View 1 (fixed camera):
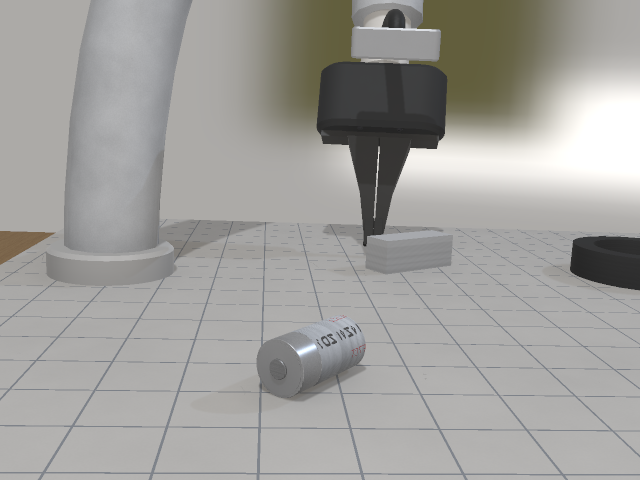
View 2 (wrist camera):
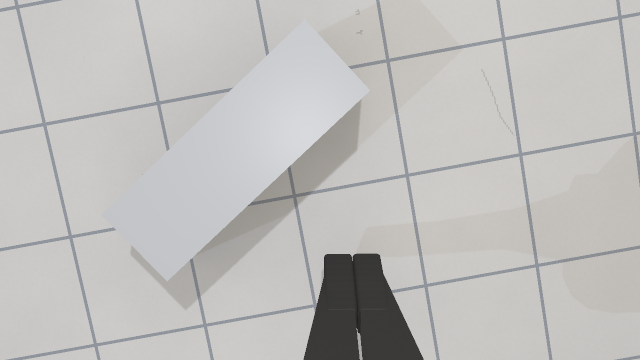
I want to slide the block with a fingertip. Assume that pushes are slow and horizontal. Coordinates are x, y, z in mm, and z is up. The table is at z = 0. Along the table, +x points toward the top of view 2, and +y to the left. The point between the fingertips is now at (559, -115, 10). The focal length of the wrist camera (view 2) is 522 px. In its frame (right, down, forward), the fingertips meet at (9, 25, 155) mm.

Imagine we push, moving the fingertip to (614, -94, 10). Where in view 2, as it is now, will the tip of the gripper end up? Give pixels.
(280, 76)

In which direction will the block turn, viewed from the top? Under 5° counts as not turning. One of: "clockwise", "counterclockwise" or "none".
counterclockwise

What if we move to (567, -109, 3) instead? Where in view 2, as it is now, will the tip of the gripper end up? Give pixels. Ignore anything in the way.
(331, 233)

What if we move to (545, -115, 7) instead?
(351, 306)

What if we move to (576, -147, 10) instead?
(463, 209)
